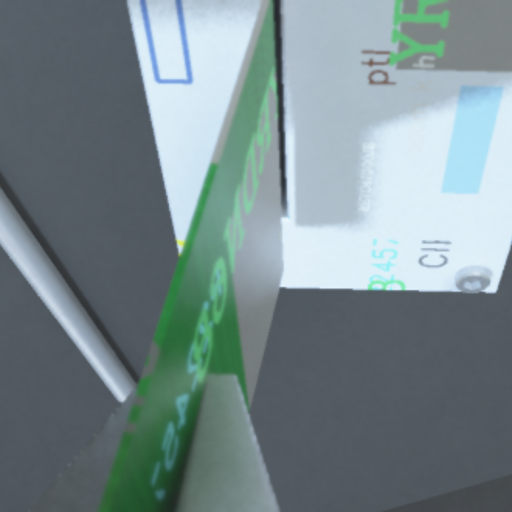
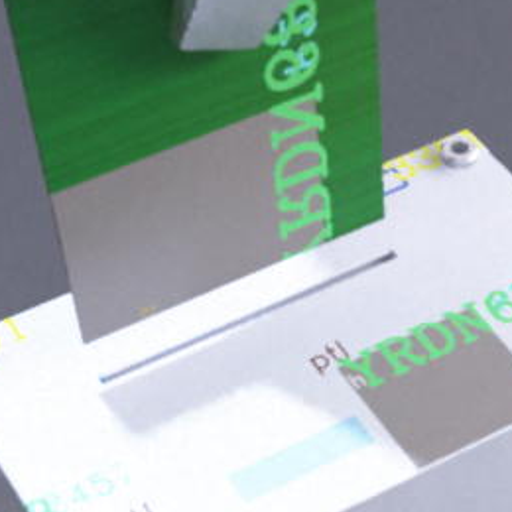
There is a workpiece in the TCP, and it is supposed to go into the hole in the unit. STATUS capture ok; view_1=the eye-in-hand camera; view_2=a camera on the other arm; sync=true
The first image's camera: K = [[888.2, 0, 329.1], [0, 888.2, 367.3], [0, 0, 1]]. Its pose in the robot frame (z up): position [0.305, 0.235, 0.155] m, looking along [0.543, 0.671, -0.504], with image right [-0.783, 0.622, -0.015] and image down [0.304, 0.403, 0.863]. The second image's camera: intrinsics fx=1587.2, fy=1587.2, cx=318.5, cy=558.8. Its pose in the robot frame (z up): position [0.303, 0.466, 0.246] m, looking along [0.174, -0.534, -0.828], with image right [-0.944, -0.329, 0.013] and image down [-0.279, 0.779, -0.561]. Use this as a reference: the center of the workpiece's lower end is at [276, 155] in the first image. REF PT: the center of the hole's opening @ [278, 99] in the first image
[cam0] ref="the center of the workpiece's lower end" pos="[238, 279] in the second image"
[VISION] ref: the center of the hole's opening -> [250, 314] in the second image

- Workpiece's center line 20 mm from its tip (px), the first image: [246, 265]
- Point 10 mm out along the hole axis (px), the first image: [275, 149]
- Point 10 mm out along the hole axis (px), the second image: [249, 271]
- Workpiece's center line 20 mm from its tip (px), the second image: [224, 171]
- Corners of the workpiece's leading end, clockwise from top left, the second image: [90, 339], [374, 219], [377, 222], [93, 343]
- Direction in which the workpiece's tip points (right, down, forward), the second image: [0.06, 0.66, 0.74]
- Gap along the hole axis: 9.2 mm
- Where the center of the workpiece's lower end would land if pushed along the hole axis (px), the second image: [240, 319]
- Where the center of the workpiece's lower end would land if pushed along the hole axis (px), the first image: [279, 109]
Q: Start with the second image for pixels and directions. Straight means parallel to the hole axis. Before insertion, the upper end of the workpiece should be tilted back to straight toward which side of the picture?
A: Right
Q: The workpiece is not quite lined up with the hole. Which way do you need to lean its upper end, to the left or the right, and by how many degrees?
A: To the right, 4°
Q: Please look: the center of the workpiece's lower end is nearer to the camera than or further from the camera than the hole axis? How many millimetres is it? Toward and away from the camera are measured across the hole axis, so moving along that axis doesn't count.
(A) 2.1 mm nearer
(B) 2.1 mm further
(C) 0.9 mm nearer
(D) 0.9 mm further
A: C
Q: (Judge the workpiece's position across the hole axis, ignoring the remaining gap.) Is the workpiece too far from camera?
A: No
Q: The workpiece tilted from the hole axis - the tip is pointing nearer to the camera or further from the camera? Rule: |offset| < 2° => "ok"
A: Nearer
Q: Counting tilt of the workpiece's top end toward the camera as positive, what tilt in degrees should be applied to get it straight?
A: 8°
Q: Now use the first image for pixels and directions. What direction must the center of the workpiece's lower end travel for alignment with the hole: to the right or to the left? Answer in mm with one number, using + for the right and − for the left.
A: -0.1
